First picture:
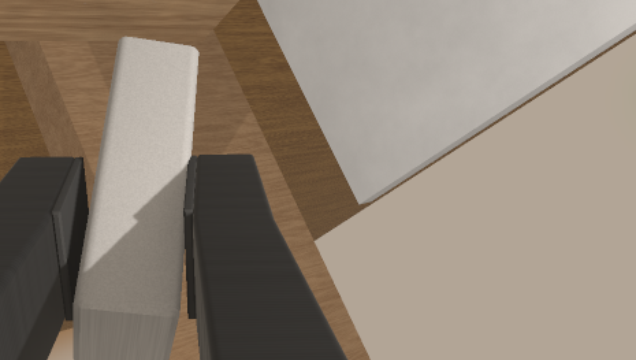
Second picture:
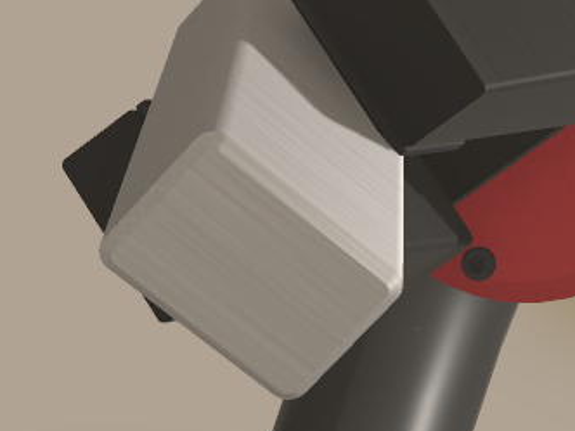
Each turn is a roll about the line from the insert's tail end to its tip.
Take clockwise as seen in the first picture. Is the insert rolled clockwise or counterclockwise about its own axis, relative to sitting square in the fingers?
clockwise
